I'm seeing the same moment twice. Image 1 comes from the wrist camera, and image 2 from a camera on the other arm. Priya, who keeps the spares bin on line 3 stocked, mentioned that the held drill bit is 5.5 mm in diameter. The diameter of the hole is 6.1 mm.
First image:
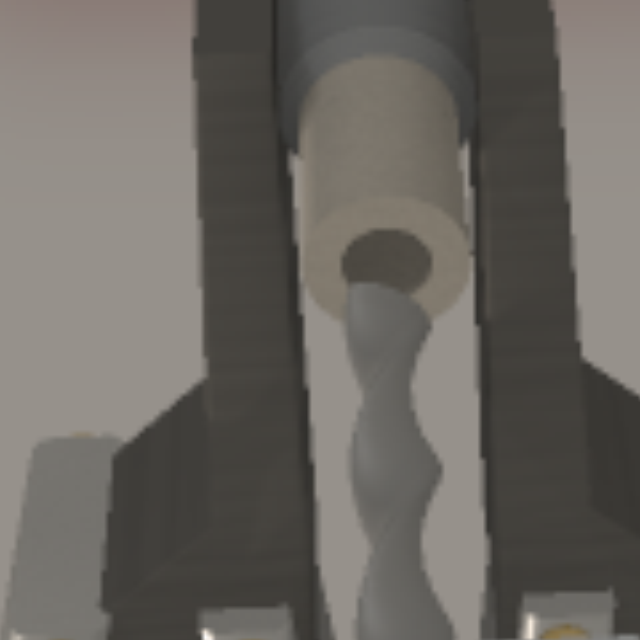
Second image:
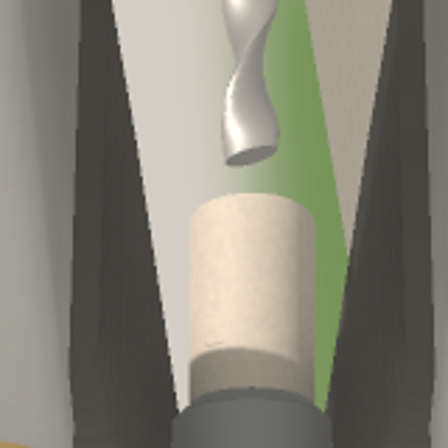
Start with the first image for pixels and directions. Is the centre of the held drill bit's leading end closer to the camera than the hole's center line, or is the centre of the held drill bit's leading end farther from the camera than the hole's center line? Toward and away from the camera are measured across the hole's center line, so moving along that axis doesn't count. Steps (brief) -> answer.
The first image: leading end at (386, 303), hole at (386, 265)
The second image: leading end at (250, 156), hole at (252, 225)
Let g be the gap along the axis, d the offset away from the first image's camera, and s the offset to the right in the first image
s ≈ -0.1 mm
In the first image it looks 2.4 mm out along the axis: 0.6 g + 0.8 d = 2.4
In the second image it looks 6.0 mm out along the axis: 0.89 g + 0.46 d = 6.0
Solving: g = 8.5 mm, d = -3.4 mm
Answer: closer
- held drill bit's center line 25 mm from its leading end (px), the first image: (402, 572)
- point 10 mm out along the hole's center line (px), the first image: (392, 358)
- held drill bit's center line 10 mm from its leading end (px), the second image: (250, 56)
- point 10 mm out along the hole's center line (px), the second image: (252, 120)
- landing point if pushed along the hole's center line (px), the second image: (250, 242)
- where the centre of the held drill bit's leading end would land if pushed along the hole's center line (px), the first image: (382, 225)

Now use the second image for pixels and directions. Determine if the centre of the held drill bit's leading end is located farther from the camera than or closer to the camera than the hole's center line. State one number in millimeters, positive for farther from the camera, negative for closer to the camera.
3.3
